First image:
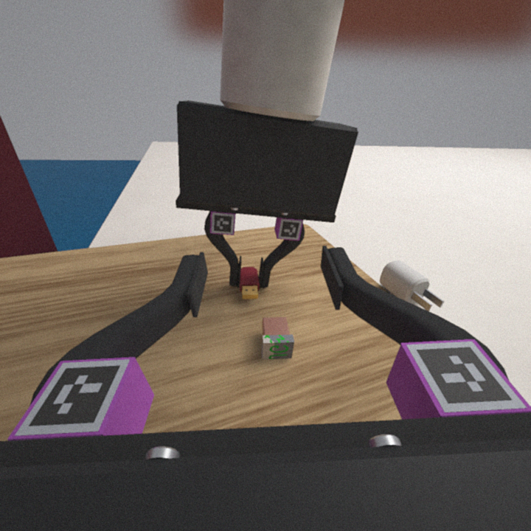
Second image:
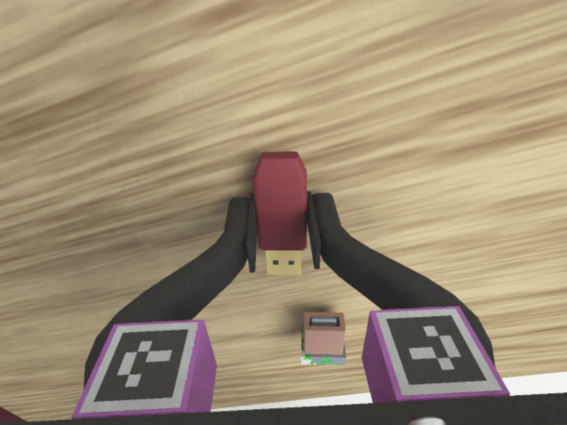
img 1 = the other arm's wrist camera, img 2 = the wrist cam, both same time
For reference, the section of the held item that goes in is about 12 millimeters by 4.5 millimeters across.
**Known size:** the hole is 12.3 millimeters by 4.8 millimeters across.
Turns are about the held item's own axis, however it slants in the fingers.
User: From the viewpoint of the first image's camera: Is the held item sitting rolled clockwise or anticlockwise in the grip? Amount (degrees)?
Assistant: anticlockwise, 5 degrees
